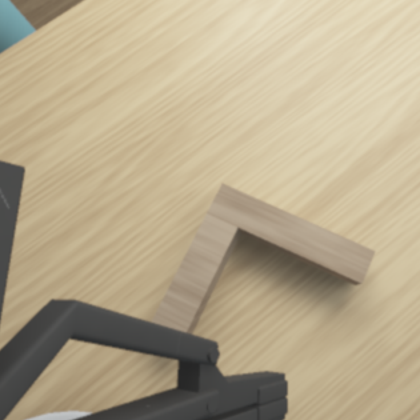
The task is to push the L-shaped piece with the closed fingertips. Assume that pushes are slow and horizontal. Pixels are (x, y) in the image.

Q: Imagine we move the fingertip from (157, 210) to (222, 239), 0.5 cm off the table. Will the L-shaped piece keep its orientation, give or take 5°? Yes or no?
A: Yes
